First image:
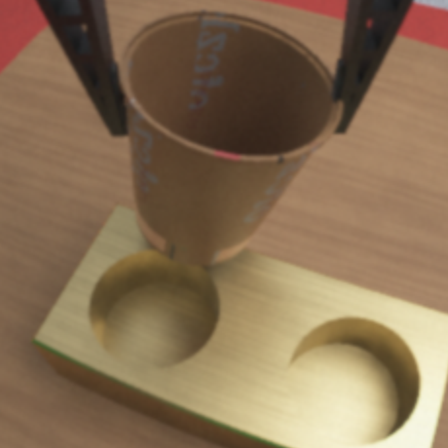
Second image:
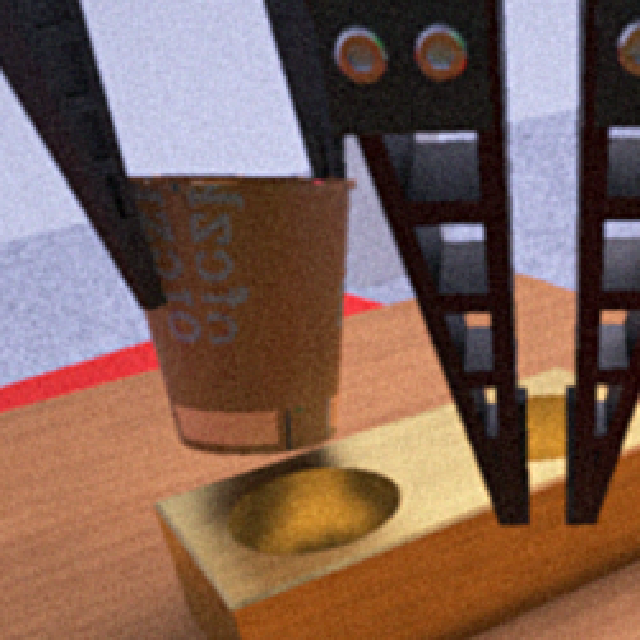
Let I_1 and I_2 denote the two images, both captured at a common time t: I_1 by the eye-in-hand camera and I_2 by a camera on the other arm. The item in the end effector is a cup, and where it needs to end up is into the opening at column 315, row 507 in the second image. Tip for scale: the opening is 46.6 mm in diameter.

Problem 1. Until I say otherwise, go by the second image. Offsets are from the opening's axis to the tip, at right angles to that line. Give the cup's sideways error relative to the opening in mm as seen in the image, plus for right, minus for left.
-9.7 mm

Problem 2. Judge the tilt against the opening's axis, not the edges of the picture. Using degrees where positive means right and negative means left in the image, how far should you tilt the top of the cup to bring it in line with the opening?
-8°

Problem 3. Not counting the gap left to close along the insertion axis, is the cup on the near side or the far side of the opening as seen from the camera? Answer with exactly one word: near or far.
far

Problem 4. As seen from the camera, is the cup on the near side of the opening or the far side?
far

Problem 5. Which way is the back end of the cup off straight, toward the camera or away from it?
Away from the camera, by 7°.

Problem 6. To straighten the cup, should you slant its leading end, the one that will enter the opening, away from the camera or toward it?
away
